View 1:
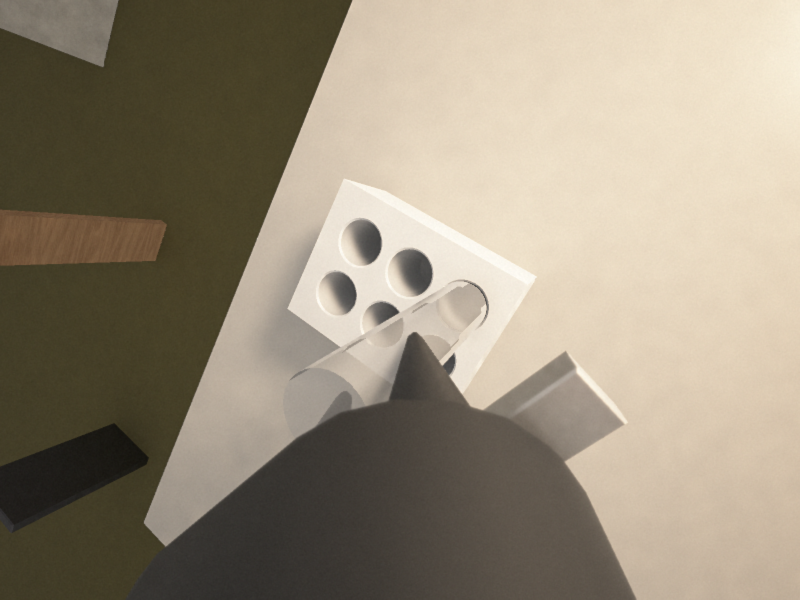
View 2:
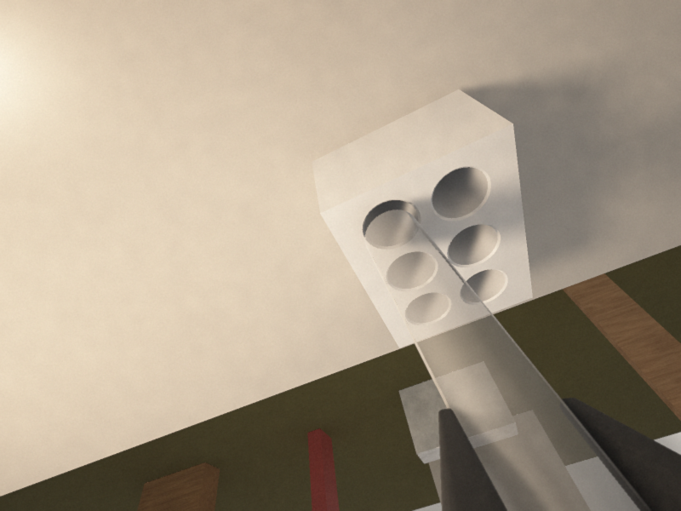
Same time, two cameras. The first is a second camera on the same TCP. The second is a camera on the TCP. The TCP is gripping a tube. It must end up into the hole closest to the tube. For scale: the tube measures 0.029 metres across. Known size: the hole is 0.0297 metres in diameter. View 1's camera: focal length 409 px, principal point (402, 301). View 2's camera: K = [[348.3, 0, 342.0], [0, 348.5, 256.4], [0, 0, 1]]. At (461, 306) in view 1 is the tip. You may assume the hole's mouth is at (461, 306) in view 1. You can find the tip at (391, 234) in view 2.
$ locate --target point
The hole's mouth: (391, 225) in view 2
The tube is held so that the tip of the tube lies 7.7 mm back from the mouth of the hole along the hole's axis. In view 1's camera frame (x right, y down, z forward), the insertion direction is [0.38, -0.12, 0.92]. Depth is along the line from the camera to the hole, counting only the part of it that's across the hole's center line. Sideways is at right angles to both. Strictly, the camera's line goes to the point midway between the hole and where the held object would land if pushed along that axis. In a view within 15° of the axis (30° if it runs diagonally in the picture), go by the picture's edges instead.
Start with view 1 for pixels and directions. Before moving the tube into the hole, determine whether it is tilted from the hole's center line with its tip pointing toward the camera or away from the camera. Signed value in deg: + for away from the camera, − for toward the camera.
-4.3
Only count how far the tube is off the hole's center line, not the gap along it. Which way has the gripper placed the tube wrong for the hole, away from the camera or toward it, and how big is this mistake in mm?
Toward the camera, 2.3 mm.
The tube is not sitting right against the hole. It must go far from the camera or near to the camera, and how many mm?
Far from the camera, by 2.3 mm.
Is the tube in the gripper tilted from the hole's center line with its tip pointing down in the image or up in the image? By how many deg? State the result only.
4.2° up
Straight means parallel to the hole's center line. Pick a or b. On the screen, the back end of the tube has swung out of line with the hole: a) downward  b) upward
a
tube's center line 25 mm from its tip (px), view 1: (448, 316)
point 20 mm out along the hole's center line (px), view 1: (452, 311)
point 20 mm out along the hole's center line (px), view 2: (401, 247)
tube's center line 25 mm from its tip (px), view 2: (408, 261)
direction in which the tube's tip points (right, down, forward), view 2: [-0.22, -0.56, 0.80]
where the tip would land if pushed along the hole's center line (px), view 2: (387, 225)
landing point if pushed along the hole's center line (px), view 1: (464, 304)
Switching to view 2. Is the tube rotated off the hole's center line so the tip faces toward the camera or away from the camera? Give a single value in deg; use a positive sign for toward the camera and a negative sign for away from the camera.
-1.4
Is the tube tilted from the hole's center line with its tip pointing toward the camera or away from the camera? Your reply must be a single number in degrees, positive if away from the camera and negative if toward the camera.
1.4
